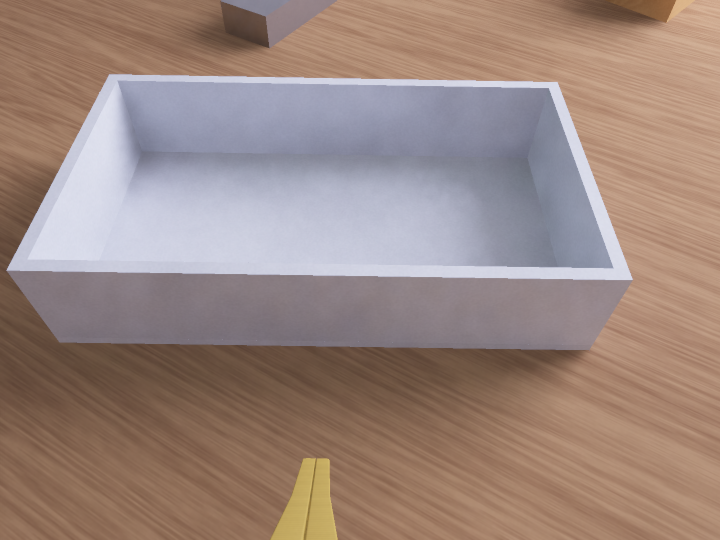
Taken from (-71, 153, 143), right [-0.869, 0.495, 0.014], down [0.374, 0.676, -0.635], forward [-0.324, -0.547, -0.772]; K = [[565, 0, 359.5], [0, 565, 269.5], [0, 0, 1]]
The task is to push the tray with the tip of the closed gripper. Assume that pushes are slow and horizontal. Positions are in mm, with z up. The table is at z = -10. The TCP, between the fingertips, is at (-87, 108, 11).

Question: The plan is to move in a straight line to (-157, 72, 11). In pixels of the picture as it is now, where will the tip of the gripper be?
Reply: (465, 259)

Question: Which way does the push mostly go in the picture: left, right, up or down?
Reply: up

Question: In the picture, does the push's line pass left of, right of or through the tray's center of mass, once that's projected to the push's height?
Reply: Right of it

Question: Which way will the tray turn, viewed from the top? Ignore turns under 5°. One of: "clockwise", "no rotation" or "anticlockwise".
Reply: anticlockwise
